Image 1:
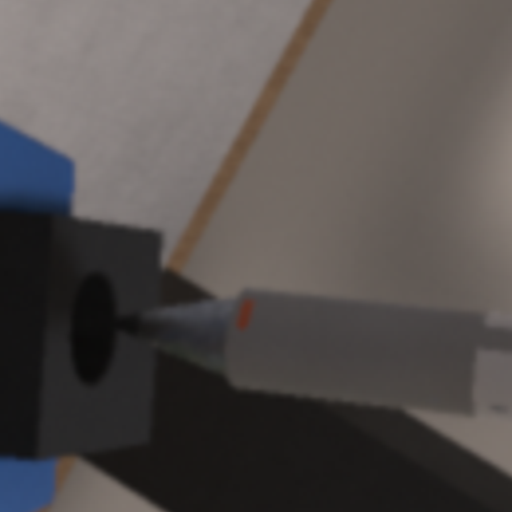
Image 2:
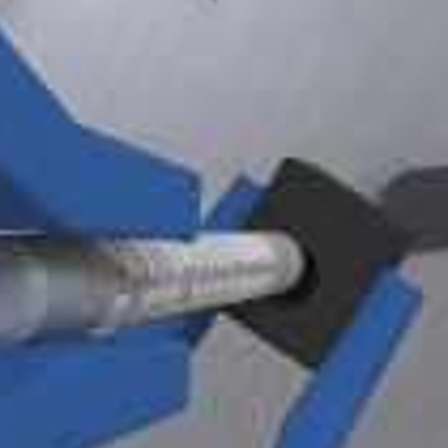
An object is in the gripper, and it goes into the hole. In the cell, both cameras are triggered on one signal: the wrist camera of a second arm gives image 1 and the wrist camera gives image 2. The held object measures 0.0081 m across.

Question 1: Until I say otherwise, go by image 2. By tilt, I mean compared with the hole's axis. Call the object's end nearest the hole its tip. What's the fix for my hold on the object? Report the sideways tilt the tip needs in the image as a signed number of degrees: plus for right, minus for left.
2°
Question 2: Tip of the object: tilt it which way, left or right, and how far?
2° to the right
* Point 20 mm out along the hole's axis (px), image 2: [253, 275]
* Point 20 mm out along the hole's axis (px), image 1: [328, 346]
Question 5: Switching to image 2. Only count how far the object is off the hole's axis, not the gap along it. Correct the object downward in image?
Yes
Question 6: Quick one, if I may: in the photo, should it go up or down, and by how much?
Down, 2 mm
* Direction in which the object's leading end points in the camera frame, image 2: [0.19, -0.03, 0.98]
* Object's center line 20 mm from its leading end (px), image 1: [342, 349]
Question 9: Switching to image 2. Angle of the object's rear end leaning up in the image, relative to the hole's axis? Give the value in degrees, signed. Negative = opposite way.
-1
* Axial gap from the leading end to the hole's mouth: 1 mm
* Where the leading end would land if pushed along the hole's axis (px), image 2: [288, 261]
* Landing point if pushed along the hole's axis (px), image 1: [104, 321]
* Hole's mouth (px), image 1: [95, 328]
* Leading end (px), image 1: [111, 322]
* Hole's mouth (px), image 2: [284, 274]
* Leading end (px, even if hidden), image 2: [287, 261]
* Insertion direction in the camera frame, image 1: [-0.92, -0.07, 0.38]
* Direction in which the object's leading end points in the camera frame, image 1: [-0.92, -0.11, 0.38]
